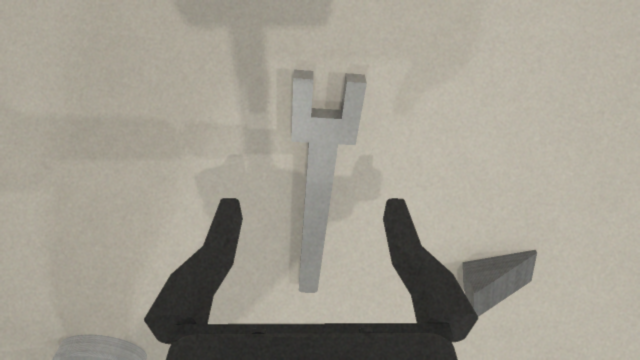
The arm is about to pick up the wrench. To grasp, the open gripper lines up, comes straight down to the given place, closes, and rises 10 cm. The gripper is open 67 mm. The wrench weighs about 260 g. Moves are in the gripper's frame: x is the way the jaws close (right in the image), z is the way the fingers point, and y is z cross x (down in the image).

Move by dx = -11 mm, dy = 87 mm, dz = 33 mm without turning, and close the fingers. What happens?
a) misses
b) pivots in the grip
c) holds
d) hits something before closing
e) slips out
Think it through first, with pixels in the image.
Open fingertips: (250, 259) and (344, 259)
Their height above the table: 20 mm
Way in: clear.
Between the pads: nothing. They close 10 mm short of it.
Answer: a

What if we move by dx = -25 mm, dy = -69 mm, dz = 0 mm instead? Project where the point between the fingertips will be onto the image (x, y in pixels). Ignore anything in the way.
(237, 68)

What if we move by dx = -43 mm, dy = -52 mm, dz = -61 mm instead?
(128, 248)

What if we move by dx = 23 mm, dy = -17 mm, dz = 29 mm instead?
(359, 143)

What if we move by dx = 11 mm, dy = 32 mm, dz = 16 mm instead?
(331, 228)
